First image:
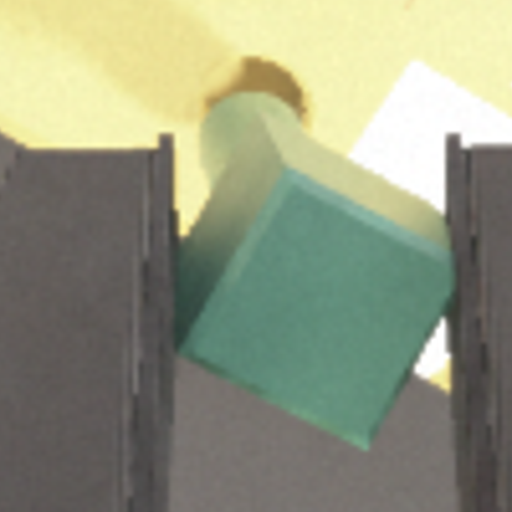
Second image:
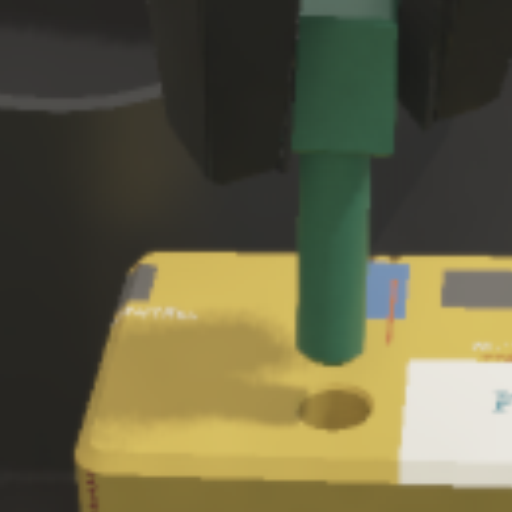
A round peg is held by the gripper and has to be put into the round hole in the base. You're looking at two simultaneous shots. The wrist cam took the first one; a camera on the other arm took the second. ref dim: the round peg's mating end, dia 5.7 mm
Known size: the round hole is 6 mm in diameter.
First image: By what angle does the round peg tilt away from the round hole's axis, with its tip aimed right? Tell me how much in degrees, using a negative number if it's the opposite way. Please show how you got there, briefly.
Tip at (248, 141)
30 mm back along its center line: (326, 309)
If it were straight, that would be at (242, 362)
The difference has a component of 82.6 px right
At about 23.61 px/mm, that's 82.6 / 23.61 = 3.5 mm
Its back end leans asin(3.5 / 30) = 7° that way, so its tip points left
Final answer: -7
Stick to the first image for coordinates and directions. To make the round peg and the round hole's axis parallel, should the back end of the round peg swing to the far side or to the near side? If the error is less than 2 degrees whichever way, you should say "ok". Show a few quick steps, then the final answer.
Tip at (248, 141)
30 mm back along its center line: (326, 309)
If it were straight, that would be at (242, 362)
The difference has a component of 53.0 px to the near side
At about 21.88 px/mm, that's 53.0 / 21.88 = 2.4 mm
Its back end leans asin(2.4 / 30) = 5° that way, so its tip points to the far side
Final answer: Far side
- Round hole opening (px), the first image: (250, 111)
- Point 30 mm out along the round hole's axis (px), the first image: (245, 318)
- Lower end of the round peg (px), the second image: (329, 354)
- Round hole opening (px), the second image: (333, 406)
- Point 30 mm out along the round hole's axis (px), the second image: (315, 83)
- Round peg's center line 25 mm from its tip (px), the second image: (337, 67)
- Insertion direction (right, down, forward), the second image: [0.08, 0.93, 0.37]
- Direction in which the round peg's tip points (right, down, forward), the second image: [0.00, 0.97, 0.26]
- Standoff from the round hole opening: 5.0 mm
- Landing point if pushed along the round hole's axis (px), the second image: (332, 406)
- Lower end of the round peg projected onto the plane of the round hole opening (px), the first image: (249, 112)
